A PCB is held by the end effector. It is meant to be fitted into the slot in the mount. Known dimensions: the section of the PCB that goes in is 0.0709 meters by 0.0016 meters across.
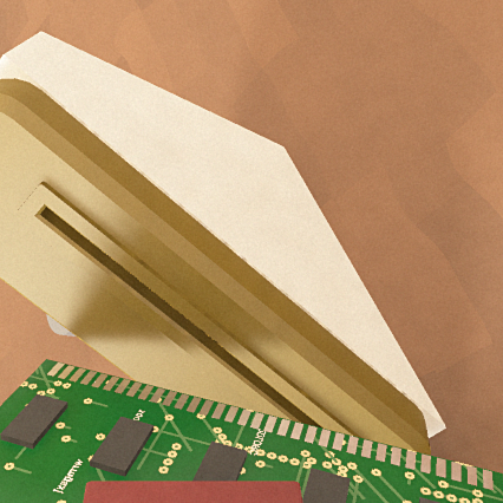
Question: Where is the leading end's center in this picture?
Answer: (251, 413)
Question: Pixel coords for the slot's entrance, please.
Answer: (216, 350)
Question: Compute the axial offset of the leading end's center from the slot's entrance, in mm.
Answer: 8.9
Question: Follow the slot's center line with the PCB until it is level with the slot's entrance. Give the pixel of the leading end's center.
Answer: (256, 374)
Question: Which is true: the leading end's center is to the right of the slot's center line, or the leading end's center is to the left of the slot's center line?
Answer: Right
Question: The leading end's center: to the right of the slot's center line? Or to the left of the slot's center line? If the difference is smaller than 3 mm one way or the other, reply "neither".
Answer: Right
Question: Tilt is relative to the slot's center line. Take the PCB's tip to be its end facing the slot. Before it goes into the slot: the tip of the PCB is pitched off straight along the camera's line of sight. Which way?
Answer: Away from the lens
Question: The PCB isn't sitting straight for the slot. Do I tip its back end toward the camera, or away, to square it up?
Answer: Away
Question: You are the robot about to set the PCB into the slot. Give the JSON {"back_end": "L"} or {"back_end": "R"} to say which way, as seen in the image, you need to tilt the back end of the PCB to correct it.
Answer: {"back_end": "R"}
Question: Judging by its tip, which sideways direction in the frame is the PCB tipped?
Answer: Right
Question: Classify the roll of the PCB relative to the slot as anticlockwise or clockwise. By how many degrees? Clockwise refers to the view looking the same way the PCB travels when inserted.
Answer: 40° anticlockwise
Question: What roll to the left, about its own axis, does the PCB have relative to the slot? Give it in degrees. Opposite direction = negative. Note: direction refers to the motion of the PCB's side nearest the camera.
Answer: 40
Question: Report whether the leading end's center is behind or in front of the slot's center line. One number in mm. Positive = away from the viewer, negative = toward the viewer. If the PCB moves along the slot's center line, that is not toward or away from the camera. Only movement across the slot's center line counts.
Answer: 3.4
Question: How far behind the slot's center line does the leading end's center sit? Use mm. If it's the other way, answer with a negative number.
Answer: 3.4
